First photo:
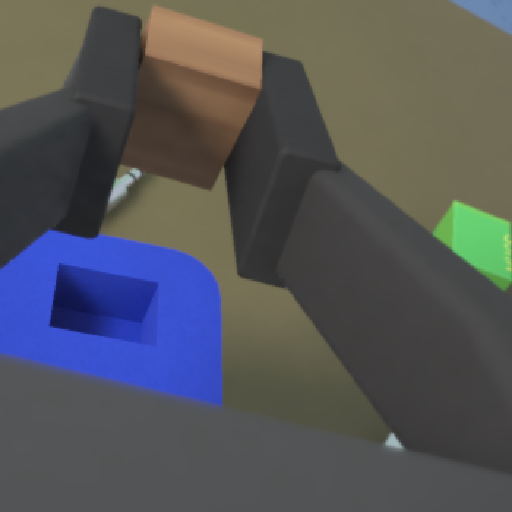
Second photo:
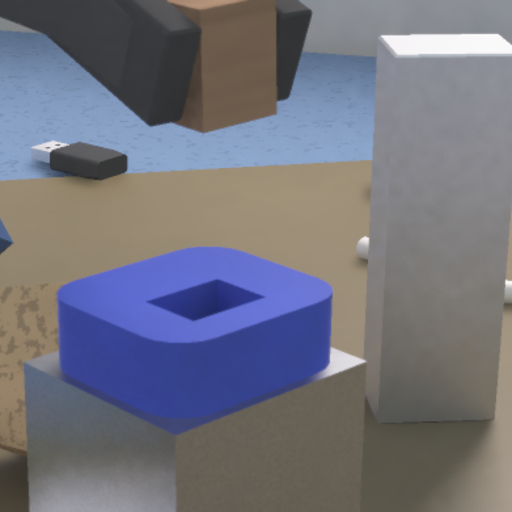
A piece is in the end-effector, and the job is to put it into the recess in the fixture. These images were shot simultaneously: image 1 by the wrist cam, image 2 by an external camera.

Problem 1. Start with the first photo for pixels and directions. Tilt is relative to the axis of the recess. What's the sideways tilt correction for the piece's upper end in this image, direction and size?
Left, 2°

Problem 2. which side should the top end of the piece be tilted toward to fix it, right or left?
left

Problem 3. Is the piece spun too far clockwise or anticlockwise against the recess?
clockwise

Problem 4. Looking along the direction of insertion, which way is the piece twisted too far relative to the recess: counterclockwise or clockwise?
clockwise

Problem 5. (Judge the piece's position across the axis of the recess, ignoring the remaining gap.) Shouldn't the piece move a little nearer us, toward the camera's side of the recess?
Yes

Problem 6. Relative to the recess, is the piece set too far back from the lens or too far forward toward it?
Too far back from the lens, 3.4 mm.
